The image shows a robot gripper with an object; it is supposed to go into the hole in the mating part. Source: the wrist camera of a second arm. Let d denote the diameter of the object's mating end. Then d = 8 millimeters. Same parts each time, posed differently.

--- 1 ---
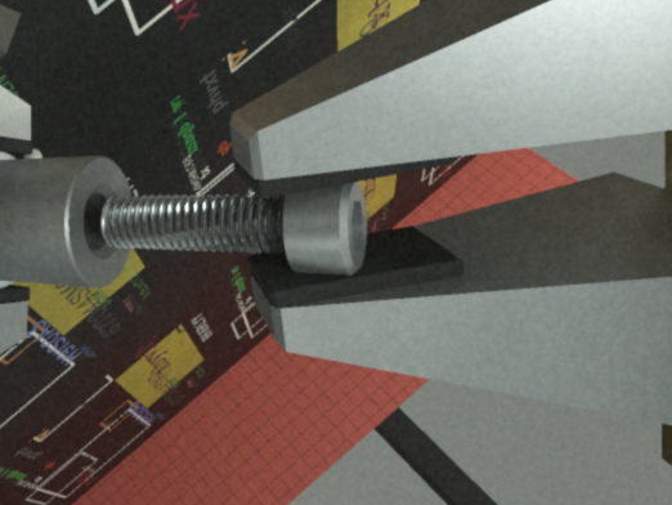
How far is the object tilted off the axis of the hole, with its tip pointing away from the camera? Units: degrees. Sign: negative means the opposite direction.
0

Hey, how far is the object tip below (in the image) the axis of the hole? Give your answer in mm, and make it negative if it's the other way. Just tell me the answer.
0.0

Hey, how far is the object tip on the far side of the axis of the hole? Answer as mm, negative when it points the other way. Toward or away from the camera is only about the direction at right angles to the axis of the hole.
-0.1

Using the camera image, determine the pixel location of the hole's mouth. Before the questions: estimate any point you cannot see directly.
(103, 221)

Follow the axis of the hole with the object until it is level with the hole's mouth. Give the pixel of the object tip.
(103, 221)

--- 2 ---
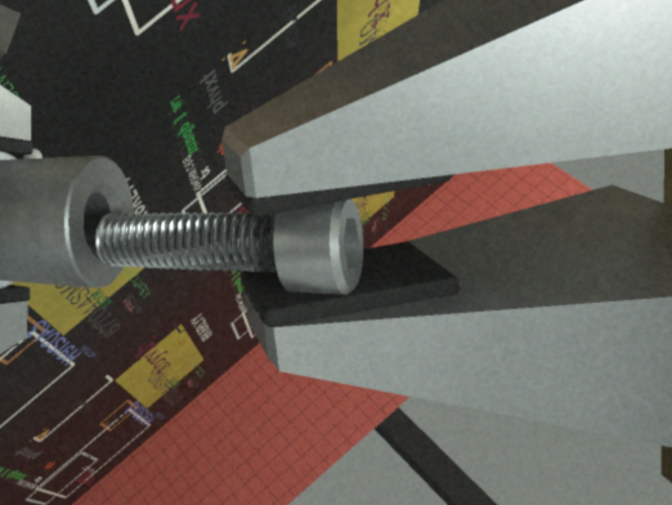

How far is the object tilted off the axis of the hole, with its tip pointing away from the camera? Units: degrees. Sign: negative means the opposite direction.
3

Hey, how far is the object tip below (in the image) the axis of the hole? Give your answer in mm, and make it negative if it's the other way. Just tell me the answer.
2.7

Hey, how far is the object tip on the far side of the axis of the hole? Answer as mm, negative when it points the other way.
-0.9

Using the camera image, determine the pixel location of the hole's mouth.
(103, 221)

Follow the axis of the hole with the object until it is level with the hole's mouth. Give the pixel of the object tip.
(100, 239)

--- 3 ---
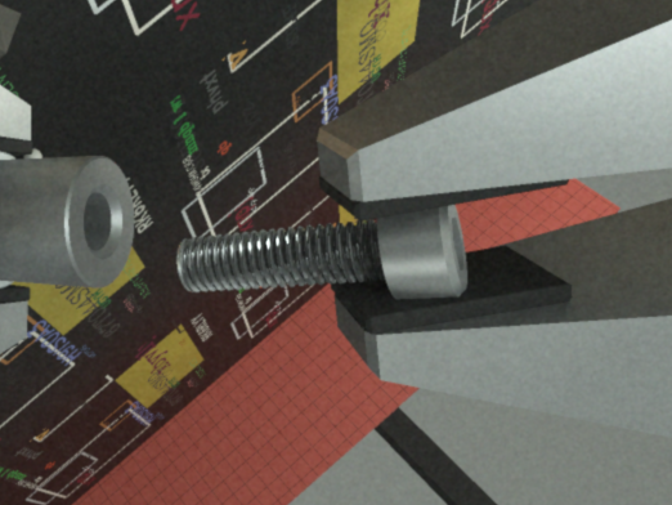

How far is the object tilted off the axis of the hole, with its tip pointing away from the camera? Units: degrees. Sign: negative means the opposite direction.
2

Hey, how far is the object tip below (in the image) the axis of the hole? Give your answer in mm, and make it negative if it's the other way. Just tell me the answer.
6.0

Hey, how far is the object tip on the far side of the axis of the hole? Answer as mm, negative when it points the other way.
3.0

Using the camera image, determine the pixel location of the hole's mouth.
(103, 221)

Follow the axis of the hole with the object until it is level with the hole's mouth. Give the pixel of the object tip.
(112, 261)

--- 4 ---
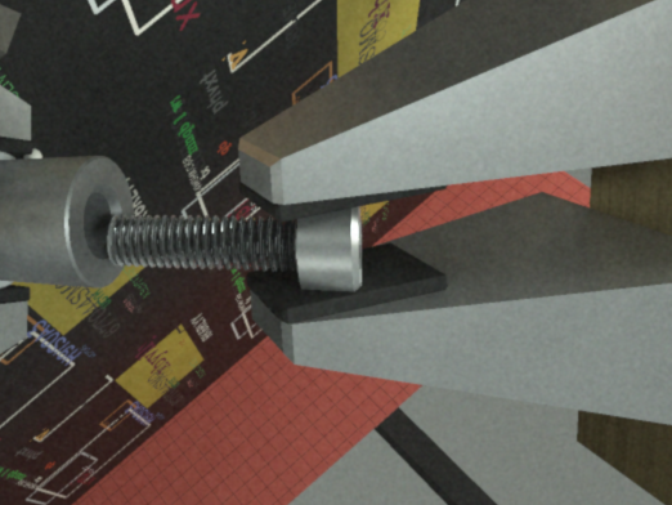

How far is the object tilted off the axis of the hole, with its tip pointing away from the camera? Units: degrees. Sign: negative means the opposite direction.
-9

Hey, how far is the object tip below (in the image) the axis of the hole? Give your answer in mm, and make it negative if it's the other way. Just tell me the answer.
2.8

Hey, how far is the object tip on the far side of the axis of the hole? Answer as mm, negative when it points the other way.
2.3

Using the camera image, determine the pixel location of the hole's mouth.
(103, 221)

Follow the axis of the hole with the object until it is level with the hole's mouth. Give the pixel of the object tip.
(111, 240)

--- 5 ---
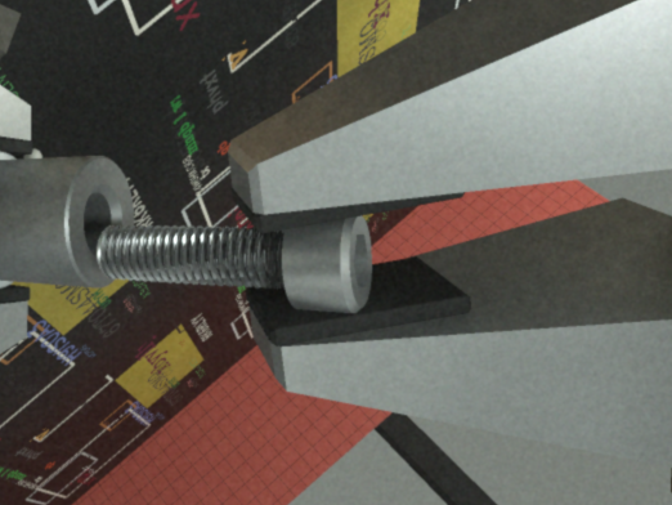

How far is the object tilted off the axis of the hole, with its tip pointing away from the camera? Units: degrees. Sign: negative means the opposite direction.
2

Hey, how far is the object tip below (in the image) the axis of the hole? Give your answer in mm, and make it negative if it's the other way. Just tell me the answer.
4.5

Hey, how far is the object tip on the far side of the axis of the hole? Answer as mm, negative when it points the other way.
-2.7

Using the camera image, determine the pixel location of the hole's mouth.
(103, 221)

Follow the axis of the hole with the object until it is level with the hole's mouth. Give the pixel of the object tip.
(93, 251)

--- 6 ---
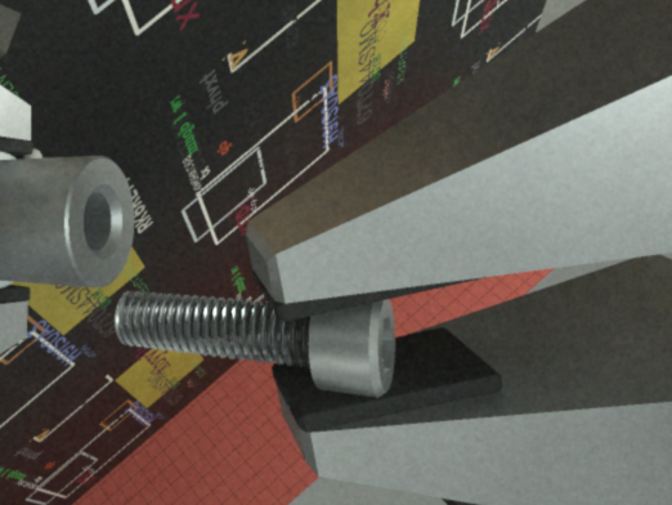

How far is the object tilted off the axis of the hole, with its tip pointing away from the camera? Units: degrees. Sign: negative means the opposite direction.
0

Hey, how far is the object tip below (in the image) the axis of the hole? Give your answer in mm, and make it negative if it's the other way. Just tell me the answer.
14.0

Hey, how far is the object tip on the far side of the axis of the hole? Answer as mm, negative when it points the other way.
-0.6

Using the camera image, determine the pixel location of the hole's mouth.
(103, 221)

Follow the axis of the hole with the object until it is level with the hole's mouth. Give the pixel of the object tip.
(97, 314)

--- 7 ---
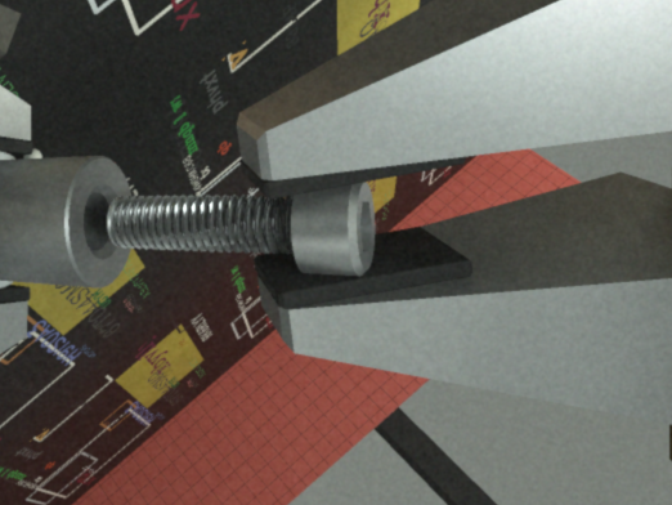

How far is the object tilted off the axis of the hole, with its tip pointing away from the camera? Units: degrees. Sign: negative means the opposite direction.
0

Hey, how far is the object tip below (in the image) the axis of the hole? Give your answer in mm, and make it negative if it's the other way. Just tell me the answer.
0.0

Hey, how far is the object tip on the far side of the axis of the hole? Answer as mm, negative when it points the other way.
0.0

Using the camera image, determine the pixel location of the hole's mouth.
(103, 221)

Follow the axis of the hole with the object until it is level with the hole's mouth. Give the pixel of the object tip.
(103, 221)

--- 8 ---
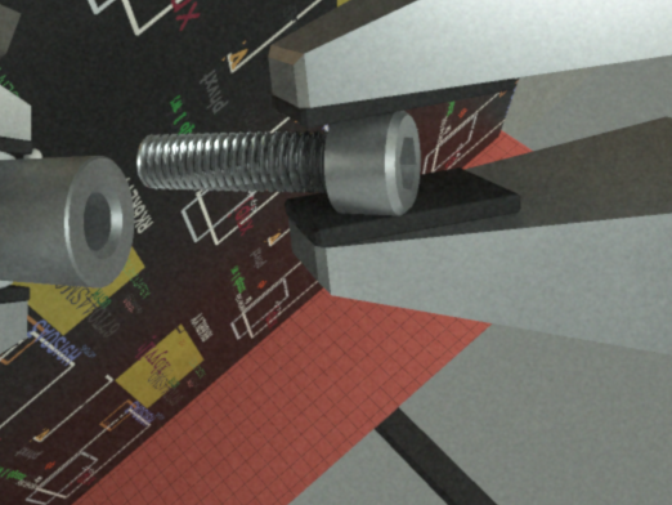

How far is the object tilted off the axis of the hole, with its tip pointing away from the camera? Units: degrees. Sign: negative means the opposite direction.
6

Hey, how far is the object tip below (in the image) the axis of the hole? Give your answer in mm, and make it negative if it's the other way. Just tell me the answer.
-8.9

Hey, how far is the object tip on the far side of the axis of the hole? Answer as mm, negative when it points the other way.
-0.5

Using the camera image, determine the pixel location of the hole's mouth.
(103, 221)

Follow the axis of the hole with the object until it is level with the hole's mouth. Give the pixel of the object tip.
(101, 163)
